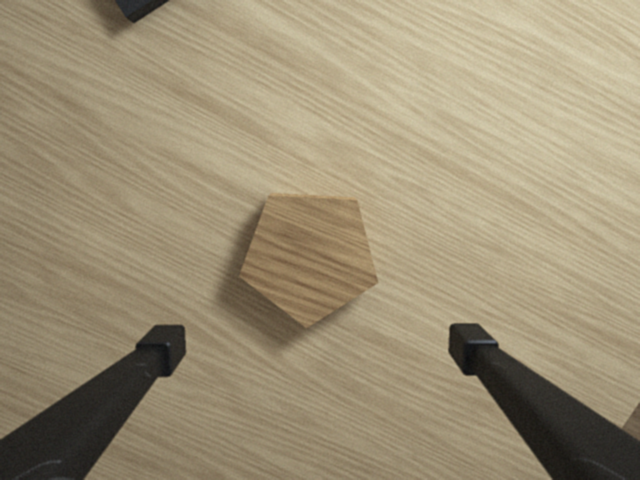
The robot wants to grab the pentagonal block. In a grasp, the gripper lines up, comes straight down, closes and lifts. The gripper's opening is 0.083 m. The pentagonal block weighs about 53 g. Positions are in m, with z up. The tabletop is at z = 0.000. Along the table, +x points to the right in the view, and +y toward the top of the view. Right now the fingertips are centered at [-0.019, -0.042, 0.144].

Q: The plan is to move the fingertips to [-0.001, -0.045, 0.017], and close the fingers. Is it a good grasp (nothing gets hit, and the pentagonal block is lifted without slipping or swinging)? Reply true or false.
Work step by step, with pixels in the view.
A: Open fingertips: [276, 263] and [418, 262]
Their height above the table: 0.017 m
Way in: a finger hits the pentagonal block at [259, 271].
Answer: false

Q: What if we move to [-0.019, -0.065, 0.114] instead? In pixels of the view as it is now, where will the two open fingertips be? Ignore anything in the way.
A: [210, 366] and [424, 365]

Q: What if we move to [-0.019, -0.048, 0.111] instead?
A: [210, 321] and [424, 321]

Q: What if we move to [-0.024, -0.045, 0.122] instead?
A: [189, 323] and [417, 322]

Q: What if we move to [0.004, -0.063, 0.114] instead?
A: [269, 361] and [483, 360]

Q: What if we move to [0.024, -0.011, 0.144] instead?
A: [319, 242] and [590, 242]

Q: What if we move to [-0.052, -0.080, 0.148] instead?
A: [82, 456] and [342, 455]
